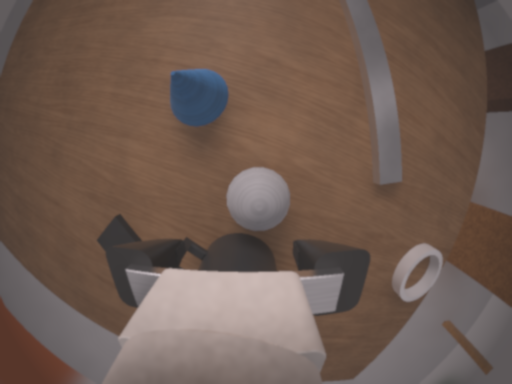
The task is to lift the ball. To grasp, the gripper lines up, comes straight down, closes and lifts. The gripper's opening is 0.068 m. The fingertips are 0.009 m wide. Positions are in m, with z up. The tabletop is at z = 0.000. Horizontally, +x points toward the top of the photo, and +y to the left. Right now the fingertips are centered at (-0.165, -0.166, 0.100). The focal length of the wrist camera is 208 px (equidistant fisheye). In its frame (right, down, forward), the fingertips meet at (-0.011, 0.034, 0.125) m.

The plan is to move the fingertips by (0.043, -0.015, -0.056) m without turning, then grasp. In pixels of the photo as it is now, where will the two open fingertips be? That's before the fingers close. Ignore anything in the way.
(218, 170) and (299, 169)

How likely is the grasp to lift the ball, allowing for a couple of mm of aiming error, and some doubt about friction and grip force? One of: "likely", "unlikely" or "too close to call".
unlikely
